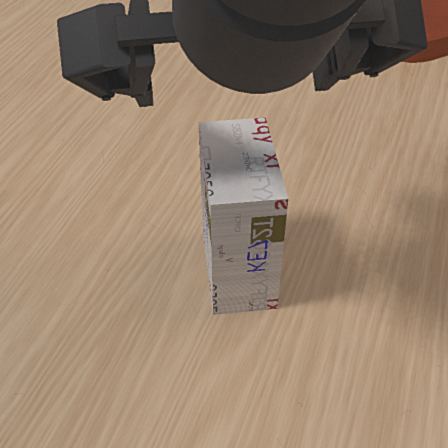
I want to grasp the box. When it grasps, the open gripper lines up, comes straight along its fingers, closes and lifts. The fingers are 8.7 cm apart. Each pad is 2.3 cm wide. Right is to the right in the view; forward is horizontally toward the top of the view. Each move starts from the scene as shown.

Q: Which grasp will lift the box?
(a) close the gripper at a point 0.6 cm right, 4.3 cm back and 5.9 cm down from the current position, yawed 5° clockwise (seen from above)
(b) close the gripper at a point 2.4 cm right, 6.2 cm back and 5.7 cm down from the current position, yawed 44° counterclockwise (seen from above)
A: (a)
